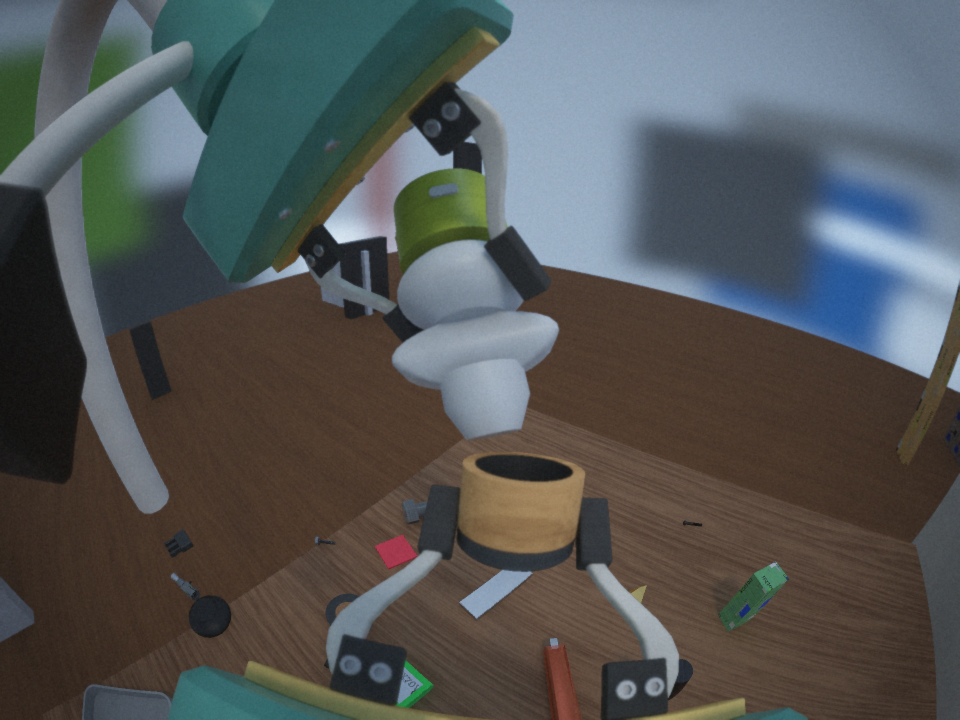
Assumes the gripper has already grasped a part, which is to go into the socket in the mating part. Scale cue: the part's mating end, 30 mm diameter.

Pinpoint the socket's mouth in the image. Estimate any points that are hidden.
(524, 466)

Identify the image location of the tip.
(494, 435)

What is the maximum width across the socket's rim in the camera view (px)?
99 px

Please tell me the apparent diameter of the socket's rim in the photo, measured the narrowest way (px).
26 px

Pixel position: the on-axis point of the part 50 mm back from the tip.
(466, 301)

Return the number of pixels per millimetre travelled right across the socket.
3.2

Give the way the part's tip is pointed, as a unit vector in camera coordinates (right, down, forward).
[0.20, 0.94, -0.27]

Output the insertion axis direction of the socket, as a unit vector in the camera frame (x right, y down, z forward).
[-0.09, 1.00, 0.00]

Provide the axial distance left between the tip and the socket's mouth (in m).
0.0066 m

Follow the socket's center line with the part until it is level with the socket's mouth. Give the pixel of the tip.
(492, 453)

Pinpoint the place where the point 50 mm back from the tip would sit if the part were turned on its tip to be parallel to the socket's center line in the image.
(507, 288)

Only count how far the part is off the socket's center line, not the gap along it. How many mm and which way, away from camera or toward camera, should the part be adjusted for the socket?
13.2 mm toward the camera.

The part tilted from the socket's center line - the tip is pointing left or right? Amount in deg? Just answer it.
right, 18°

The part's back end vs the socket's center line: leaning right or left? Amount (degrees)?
left, 18°

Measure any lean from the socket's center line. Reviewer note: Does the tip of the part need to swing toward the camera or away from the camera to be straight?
The tip needs to swing 14° away from the camera.
